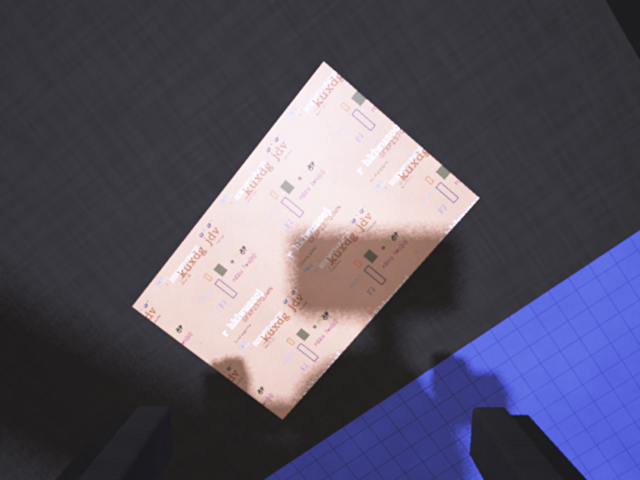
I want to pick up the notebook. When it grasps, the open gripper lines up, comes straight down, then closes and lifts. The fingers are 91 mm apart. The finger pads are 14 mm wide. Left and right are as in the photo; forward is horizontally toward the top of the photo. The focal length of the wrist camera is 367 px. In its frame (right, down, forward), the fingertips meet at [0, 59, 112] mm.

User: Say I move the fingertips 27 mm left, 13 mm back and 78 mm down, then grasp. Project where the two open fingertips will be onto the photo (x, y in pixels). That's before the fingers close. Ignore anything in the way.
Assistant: [181, 353] and [355, 354]

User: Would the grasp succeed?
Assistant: No.

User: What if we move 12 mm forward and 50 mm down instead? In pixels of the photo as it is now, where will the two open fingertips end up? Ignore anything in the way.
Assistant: [216, 329] and [426, 329]
